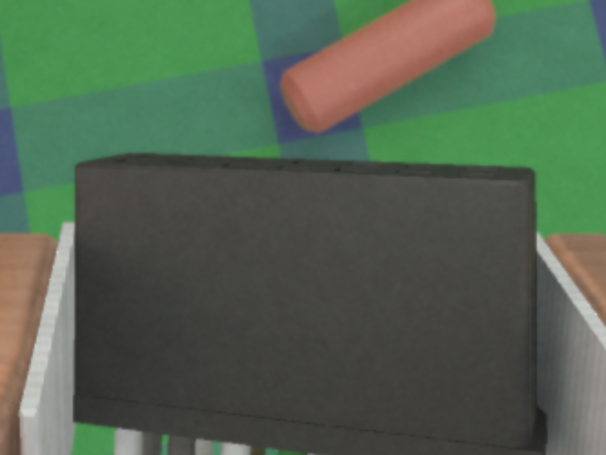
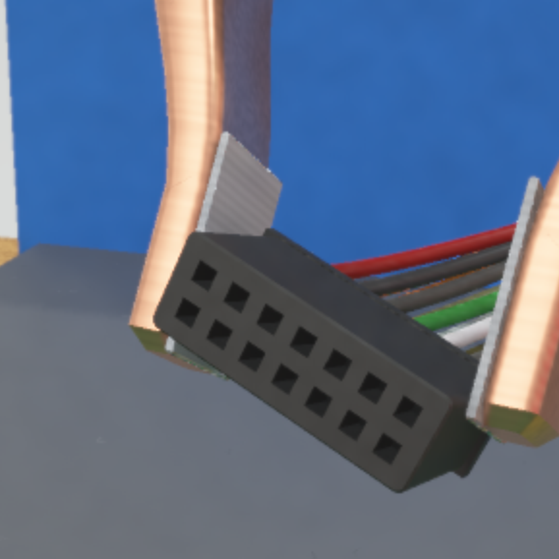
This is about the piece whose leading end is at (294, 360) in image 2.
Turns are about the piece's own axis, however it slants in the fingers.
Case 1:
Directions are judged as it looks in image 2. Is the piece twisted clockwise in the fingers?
Yes
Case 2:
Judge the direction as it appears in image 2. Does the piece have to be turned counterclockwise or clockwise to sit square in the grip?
Counterclockwise
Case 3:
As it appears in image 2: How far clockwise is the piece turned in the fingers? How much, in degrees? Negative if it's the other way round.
20
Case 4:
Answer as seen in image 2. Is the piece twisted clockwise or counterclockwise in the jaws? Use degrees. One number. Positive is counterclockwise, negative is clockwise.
-20
